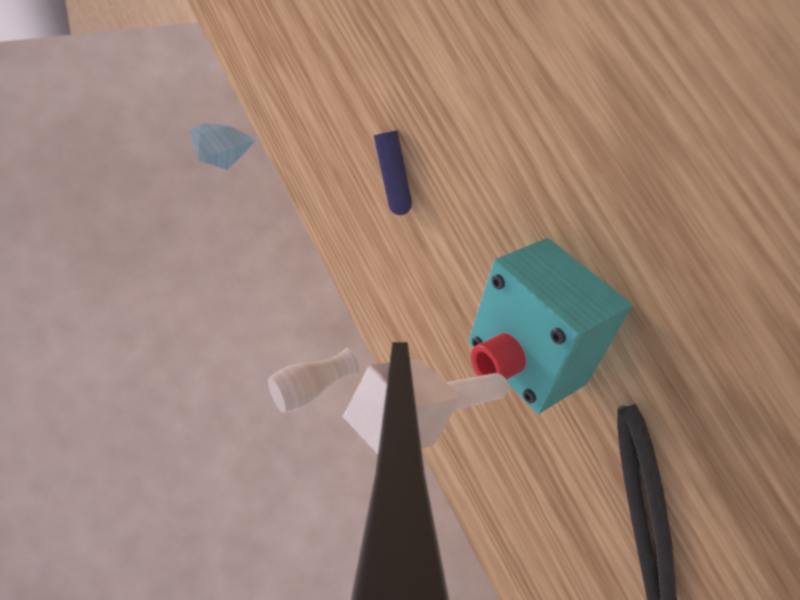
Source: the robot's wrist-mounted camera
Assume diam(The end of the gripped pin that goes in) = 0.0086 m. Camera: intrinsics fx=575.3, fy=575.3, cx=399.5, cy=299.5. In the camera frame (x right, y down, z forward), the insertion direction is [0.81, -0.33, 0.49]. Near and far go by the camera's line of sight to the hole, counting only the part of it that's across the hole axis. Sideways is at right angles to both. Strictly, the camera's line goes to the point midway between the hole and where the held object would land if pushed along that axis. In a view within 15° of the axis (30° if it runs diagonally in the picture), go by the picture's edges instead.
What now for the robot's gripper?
Tilt the gripped pin's tail end 8.7° down in the image and 27.5° farther from the camera, pivoting on its tip. Shift the gripped pin 8 mm up in the image and 4 mm farther from the camera. Then push it straight in.

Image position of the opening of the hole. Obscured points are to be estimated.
(484, 366)

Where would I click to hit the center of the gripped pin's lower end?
(497, 386)

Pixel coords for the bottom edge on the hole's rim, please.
(492, 379)

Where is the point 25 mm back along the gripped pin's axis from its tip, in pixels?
(458, 394)

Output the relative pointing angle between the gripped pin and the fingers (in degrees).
45.1

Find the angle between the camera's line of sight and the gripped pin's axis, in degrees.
29.3

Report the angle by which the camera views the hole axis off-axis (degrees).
56.0

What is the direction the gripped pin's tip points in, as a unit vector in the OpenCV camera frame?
[0.62, 0.01, 0.79]

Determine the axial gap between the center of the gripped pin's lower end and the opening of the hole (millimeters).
2

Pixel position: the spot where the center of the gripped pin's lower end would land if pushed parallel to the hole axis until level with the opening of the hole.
(501, 383)
